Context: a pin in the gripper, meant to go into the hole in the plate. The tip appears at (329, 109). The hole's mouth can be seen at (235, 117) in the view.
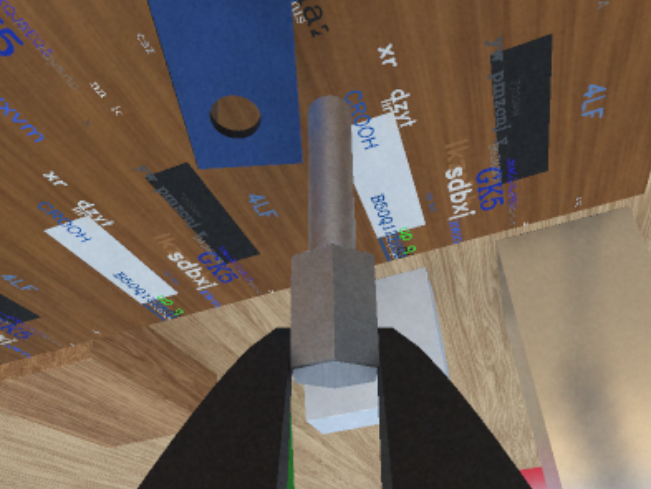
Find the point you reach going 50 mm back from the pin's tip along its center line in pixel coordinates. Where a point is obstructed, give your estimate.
(332, 248)
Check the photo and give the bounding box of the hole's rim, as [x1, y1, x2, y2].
[209, 95, 261, 138]
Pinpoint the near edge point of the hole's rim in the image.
(232, 95)
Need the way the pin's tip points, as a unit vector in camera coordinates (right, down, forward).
[-0.02, -0.94, 0.33]
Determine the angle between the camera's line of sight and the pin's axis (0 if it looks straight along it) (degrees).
46 degrees
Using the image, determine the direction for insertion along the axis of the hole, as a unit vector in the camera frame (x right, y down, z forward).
[-0.08, -0.89, 0.44]
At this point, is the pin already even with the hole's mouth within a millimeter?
no
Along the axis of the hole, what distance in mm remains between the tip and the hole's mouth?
10.1 mm
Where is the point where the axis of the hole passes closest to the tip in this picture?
(235, 139)
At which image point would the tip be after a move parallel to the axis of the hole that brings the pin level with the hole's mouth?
(327, 87)
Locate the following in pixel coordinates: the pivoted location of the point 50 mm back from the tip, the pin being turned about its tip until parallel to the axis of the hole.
(343, 234)
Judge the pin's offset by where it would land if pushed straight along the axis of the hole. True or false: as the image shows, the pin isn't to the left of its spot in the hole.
True
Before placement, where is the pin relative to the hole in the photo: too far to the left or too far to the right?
It's too far to the right.
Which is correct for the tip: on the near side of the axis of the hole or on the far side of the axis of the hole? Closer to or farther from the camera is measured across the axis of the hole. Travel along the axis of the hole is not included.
near side
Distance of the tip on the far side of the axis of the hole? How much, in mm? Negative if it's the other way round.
-11.0
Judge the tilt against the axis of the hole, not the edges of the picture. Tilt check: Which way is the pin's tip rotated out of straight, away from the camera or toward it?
The tip is rotated 7° toward the camera.
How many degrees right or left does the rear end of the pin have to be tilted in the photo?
3° right.
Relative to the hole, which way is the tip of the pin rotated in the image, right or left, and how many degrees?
Right, 3 degrees
